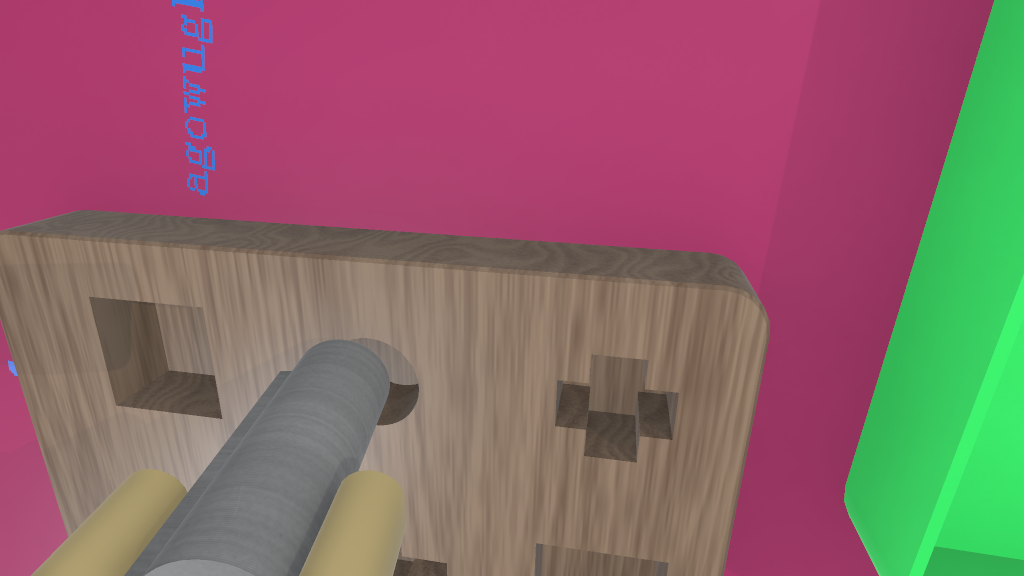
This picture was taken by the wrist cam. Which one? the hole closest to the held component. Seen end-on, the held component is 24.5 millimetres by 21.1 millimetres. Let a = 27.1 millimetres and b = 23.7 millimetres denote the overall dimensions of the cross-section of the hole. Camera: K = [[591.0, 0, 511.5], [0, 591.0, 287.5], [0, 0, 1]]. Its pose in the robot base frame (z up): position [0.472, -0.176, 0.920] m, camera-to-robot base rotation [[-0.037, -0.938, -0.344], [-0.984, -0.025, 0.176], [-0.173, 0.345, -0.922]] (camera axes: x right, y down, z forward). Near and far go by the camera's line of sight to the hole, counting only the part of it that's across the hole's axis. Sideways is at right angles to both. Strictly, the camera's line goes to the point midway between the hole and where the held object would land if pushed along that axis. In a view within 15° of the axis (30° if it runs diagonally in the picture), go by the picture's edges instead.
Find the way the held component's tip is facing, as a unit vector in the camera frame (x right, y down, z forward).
[0.02, -0.37, 0.93]

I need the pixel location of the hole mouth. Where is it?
(371, 382)

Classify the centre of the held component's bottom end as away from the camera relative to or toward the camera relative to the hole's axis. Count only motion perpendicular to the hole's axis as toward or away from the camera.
toward

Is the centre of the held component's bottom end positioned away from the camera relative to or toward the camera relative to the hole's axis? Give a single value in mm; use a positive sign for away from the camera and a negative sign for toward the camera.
-1.3

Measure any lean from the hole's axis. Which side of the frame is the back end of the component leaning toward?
Right

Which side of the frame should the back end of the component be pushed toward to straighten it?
Left

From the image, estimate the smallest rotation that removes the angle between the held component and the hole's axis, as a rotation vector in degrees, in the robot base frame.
[-9, 1, 0]

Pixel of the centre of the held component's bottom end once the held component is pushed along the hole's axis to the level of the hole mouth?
(357, 365)

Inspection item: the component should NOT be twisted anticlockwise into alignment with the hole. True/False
True

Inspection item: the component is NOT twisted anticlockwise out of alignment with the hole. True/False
False

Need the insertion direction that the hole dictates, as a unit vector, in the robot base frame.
[0.00, 0.00, -1.00]

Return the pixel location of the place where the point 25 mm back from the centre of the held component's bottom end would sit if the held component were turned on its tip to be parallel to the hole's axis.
(285, 446)

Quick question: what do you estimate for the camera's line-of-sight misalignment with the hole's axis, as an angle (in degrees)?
37

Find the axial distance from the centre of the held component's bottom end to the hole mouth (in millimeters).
7.4

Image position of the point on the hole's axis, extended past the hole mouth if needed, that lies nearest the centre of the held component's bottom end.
(358, 399)

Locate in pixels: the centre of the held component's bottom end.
(343, 381)
